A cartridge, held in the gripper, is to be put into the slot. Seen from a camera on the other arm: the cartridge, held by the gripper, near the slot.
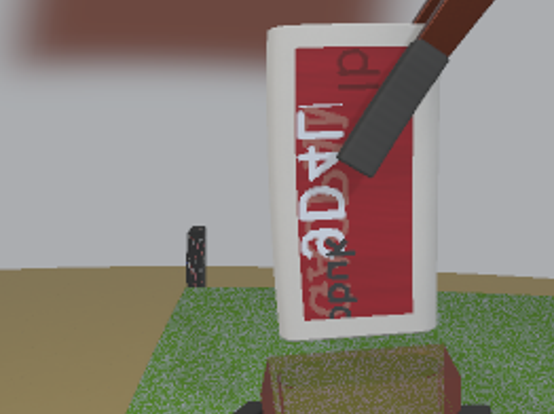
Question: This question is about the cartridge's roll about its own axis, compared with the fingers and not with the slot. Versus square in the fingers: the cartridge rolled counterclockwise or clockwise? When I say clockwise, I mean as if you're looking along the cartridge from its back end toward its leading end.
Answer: clockwise
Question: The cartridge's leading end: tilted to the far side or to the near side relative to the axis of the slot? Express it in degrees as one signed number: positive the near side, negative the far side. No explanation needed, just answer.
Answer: 0
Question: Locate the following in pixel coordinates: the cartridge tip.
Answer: (358, 328)
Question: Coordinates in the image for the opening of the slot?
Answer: (358, 366)
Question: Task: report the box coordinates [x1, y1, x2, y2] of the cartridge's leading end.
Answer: [282, 317, 433, 341]
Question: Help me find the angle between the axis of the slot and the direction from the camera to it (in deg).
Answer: 66
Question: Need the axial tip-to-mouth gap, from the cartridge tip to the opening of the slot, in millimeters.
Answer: 10
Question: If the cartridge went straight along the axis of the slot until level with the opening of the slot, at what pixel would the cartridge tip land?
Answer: (360, 366)
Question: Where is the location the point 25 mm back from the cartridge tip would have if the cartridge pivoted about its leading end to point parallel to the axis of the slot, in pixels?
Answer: (354, 223)
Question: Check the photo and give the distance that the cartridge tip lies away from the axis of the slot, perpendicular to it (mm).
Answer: 1
